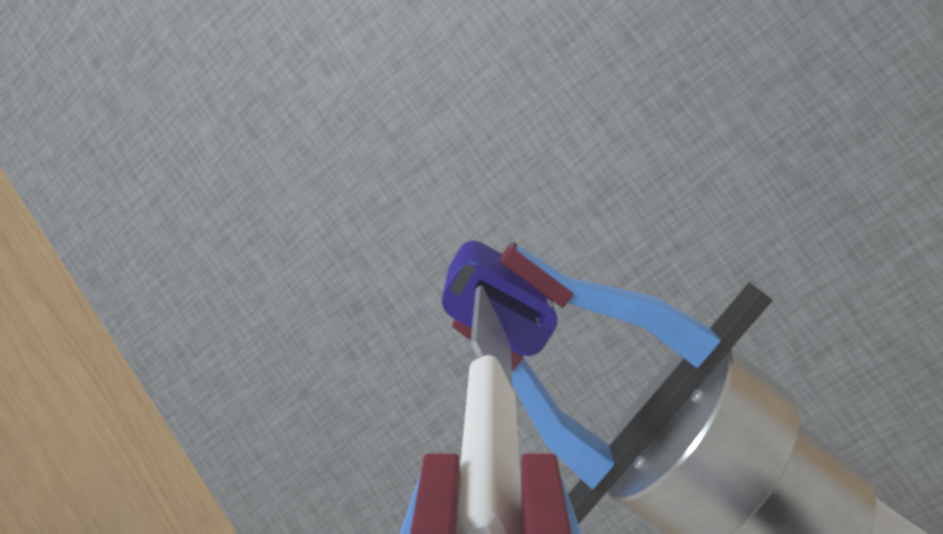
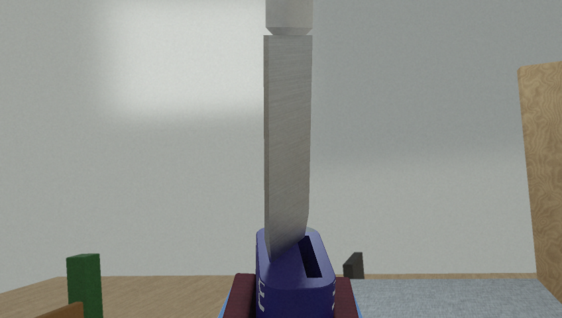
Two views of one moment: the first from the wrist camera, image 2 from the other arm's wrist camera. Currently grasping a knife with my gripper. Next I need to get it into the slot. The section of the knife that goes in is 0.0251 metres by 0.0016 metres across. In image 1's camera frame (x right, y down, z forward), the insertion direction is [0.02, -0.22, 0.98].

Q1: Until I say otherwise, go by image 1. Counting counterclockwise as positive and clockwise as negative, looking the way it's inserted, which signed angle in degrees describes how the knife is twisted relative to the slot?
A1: -34.9°

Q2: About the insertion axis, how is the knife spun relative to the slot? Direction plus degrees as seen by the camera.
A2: CW 34.9°

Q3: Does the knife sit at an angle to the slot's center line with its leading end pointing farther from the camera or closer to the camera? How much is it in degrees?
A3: 1.1° closer

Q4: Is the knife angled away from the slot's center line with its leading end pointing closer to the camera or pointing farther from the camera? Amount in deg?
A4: 1.1° closer

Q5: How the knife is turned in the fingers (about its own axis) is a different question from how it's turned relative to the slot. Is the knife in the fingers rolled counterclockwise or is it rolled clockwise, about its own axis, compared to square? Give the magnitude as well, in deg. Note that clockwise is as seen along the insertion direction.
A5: 25.0° counterclockwise

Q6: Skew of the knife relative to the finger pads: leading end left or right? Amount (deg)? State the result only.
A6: 0.7° right

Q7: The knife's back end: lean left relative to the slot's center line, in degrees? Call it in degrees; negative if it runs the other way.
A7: 0.7

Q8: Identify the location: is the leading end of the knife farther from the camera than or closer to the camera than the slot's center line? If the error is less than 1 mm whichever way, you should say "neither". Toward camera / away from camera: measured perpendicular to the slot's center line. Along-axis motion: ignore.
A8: Farther

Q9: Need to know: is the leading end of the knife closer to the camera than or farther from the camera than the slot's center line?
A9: Farther

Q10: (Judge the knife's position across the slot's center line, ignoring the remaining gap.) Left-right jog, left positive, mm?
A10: -6.2 mm

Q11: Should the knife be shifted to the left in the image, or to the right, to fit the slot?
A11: It should be shifted to the right.

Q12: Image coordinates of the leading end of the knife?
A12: (493, 311)

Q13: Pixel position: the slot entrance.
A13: (510, 302)

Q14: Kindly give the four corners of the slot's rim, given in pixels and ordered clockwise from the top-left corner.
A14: (479, 278), (546, 315), (540, 326), (473, 289)

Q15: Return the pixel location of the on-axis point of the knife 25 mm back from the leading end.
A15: (493, 333)

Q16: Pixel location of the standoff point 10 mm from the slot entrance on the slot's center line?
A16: (510, 310)

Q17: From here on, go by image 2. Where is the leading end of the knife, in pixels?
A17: (288, 248)

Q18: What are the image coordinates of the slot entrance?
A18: (308, 254)

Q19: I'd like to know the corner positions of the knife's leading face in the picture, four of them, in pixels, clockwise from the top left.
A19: (269, 262), (302, 236), (304, 237), (272, 262)

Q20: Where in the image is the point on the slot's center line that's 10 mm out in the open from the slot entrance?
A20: (309, 224)

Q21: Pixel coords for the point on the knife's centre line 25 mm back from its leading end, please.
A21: (288, 173)

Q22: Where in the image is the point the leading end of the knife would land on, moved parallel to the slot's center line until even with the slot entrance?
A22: (288, 249)

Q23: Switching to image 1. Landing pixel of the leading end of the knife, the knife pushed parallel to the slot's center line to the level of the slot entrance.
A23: (493, 311)

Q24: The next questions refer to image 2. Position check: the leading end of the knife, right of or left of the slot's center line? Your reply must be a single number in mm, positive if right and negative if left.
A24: -6.3
